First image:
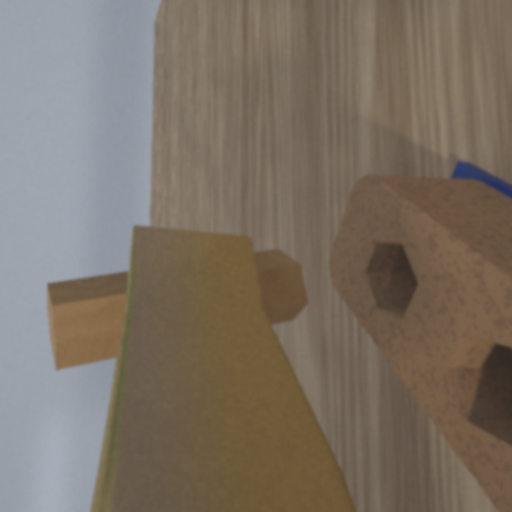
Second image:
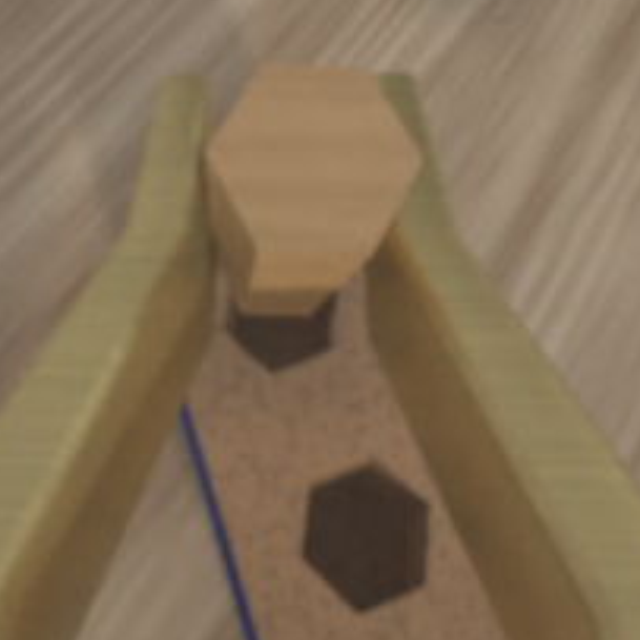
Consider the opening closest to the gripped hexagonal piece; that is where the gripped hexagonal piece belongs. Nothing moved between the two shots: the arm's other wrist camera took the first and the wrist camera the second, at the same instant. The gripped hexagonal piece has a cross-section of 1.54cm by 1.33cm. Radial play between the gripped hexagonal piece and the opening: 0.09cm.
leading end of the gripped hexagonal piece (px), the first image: [285, 283]
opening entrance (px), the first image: [386, 277]
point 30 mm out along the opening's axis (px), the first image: [259, 276]
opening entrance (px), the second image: [281, 307]
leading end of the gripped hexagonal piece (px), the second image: [275, 256]
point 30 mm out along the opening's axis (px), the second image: [284, 227]
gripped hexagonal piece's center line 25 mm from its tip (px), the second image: [290, 218]
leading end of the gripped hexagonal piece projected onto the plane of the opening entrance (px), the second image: [274, 316]
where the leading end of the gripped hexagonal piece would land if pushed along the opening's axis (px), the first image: [387, 284]
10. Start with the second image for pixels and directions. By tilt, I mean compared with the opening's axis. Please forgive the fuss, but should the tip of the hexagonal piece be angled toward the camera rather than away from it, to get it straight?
Yes
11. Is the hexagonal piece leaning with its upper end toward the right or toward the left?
Its upper end is leaning toward the right.
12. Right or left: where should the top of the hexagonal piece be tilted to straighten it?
left
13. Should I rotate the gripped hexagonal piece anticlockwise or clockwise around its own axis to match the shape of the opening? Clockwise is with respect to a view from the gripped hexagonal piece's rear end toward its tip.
anticlockwise
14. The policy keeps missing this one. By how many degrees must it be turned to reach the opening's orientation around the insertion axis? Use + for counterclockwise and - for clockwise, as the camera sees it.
21°
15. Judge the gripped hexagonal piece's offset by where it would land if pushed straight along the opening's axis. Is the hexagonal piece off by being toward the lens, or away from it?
Toward the lens, 1.3 mm.
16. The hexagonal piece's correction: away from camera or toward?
Away from the camera.
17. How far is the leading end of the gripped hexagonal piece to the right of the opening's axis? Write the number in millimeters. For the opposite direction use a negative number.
-0.9
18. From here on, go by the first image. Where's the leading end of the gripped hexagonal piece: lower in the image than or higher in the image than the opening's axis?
lower
